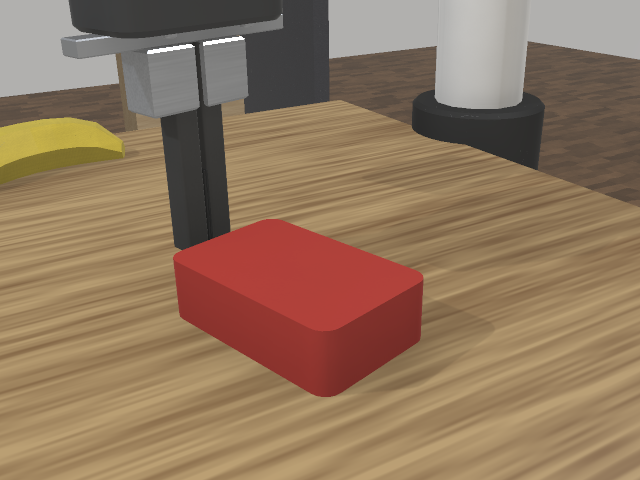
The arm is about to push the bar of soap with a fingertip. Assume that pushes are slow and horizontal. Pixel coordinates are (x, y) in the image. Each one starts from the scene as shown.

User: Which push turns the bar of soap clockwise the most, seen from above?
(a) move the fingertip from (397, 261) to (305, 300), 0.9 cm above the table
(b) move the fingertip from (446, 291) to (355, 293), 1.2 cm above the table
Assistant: (b)

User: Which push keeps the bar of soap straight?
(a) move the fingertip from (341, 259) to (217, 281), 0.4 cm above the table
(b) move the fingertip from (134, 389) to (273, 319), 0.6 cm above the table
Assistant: (b)

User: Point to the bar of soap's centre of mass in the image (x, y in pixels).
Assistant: (294, 295)

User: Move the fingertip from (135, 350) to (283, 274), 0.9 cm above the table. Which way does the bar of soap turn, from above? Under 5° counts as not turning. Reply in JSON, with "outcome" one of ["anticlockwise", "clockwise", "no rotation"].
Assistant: {"outcome": "clockwise"}

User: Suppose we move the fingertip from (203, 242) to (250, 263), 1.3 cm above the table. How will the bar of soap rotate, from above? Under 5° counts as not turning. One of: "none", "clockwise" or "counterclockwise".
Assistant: none

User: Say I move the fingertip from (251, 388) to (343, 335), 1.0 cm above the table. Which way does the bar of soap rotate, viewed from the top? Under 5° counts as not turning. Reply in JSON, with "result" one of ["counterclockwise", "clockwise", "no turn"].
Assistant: {"result": "counterclockwise"}

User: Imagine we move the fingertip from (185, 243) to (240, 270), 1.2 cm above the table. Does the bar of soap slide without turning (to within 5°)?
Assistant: Yes

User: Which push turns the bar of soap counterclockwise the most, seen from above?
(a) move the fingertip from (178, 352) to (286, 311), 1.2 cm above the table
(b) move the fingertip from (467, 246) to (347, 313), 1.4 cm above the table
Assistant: (a)

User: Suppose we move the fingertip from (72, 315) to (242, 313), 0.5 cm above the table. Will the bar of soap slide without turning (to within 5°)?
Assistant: No.

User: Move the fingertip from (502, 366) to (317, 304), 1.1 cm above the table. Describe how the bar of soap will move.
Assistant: It slides along with almost no turn.

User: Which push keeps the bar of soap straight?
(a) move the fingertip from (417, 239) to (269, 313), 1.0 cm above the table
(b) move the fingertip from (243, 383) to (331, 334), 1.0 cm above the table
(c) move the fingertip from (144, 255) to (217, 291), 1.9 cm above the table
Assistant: (a)

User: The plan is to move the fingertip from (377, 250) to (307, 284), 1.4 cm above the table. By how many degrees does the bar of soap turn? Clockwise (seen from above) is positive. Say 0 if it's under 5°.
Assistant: 0
